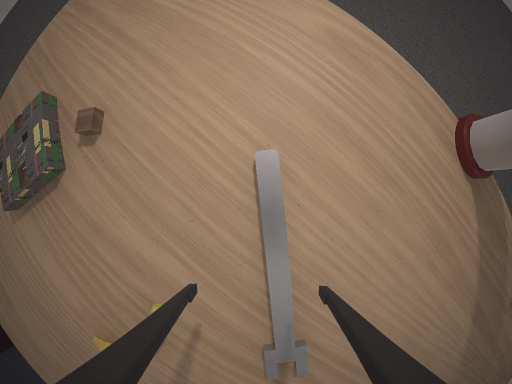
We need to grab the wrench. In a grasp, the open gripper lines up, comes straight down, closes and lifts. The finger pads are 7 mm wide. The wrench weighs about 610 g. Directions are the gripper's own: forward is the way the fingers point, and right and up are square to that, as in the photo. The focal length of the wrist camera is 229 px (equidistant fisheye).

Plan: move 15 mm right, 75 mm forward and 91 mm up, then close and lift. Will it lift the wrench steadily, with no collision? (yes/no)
no

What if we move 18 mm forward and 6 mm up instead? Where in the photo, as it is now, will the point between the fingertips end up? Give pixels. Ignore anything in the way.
(258, 272)

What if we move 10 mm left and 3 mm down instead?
(241, 294)

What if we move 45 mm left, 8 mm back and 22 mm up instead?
(180, 257)

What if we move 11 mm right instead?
(275, 291)
